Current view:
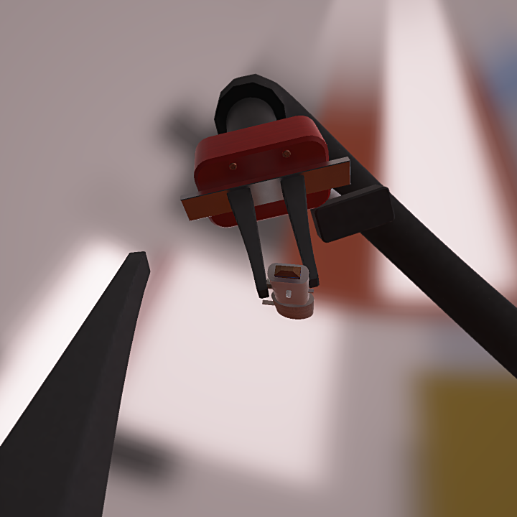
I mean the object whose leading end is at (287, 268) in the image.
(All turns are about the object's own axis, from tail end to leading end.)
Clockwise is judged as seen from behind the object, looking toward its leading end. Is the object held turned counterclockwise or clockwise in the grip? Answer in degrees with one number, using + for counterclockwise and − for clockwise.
18
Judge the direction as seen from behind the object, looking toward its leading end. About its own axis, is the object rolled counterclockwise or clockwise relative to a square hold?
counterclockwise
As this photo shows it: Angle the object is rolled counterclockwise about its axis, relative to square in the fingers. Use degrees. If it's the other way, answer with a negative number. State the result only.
-18
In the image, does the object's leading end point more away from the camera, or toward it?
toward
